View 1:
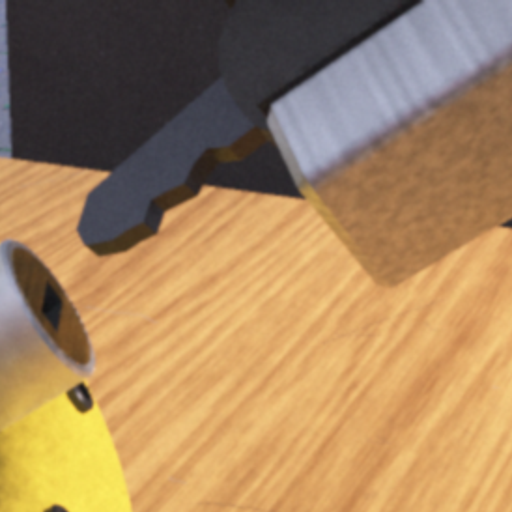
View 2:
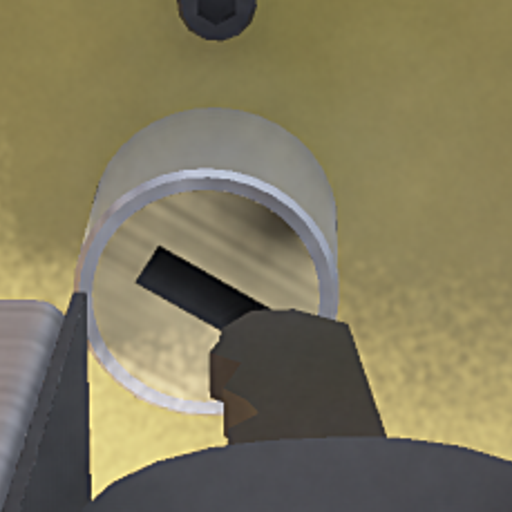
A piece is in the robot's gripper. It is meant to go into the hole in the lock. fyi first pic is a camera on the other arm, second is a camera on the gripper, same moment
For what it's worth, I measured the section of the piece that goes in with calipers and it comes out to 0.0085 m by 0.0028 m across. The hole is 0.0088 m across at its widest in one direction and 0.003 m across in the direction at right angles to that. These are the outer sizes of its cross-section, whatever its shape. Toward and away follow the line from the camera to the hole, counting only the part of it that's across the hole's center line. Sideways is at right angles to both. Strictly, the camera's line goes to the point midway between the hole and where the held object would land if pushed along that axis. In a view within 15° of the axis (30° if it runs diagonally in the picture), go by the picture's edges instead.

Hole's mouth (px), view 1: [51, 306]
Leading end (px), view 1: [87, 243]
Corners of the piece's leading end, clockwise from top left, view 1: [75, 229], [90, 241], [98, 257], [83, 245]
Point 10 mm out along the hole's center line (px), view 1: [129, 256]
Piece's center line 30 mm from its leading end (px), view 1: [314, 48]
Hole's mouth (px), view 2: [205, 297]
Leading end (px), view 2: [273, 331]
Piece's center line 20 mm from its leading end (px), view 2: [305, 465]
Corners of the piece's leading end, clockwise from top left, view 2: [252, 310], [294, 308], [294, 352], [252, 354]
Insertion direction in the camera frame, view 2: [-0.01, -0.23, 0.97]
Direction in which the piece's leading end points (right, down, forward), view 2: [-0.11, -0.16, 0.98]
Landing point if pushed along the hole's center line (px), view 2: [274, 290]
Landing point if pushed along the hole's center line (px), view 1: [39, 274]
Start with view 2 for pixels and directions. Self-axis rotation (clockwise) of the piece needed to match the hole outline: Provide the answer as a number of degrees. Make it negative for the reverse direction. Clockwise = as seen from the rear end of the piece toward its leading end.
+31.7
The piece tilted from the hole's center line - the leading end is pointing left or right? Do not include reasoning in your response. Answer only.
Left
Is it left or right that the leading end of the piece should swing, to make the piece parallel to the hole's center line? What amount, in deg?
Right, 5.3°
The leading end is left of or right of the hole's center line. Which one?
Right
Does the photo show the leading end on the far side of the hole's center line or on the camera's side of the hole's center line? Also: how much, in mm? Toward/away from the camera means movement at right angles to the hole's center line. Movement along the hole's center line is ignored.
Camera's side, 1 mm
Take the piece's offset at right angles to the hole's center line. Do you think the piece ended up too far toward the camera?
Yes
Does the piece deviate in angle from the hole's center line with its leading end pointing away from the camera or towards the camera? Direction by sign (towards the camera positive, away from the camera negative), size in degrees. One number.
-4.8
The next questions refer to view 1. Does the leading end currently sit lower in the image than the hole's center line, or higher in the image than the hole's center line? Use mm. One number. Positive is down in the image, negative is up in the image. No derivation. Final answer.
-4
